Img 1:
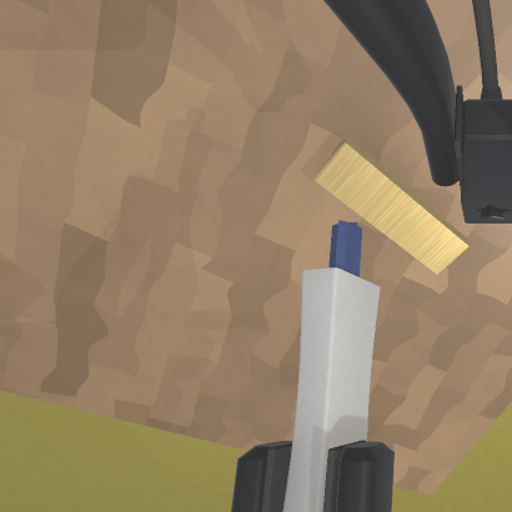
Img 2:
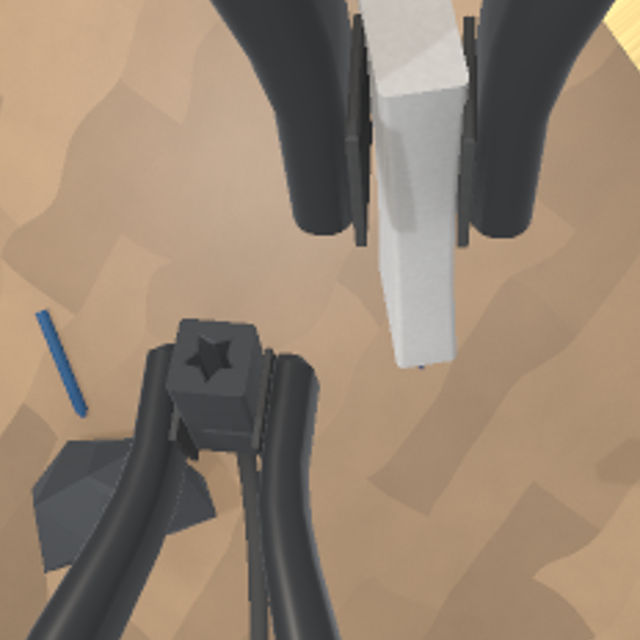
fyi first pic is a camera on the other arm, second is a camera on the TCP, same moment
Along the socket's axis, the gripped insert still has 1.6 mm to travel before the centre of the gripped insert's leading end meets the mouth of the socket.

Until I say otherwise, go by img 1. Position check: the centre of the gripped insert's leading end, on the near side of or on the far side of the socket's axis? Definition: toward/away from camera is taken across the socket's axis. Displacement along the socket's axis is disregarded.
far side

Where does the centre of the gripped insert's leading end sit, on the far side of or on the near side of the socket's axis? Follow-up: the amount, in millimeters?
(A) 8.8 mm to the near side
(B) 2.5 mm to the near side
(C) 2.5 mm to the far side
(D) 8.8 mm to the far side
D

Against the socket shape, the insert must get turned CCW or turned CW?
CW

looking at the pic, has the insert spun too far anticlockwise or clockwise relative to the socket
anticlockwise

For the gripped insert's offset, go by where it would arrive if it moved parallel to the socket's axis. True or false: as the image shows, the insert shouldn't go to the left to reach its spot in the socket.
True

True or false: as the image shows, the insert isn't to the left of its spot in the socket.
False

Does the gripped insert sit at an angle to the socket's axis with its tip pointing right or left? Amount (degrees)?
0 degrees
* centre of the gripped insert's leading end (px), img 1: [347, 225]
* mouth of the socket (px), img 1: [491, 212]
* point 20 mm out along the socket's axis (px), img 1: [491, 304]
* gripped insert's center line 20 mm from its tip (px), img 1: [341, 314]
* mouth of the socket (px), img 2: [211, 356]
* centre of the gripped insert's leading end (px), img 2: [418, 352]
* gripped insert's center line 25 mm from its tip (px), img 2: [416, 259]
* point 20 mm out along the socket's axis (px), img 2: [183, 286]
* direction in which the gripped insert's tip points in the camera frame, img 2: [0.02, 0.38, 0.92]
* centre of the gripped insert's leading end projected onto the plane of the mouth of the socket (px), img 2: [418, 357]
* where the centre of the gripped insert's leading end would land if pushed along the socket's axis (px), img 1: [348, 218]
